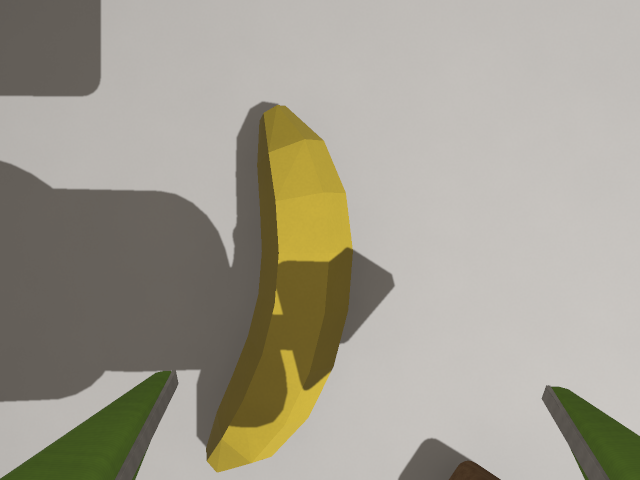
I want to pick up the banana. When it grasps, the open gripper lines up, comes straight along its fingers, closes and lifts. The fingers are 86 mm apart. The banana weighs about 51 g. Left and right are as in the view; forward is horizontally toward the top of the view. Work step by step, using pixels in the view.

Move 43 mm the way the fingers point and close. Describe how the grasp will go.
Open fingertips: (225, 282) and (482, 290)
Their height above the table: 7 mm
Way in: clear.
The fingers overlap it by 22 mm from their tips.
Width at the pads: 29 mm
Once gripped, the pads press on it head-on.
Weight: about 51 g
Center of mass: (288, 299)
The pads can hold that.
Answer: It's held firmly, and lifts cleanly.
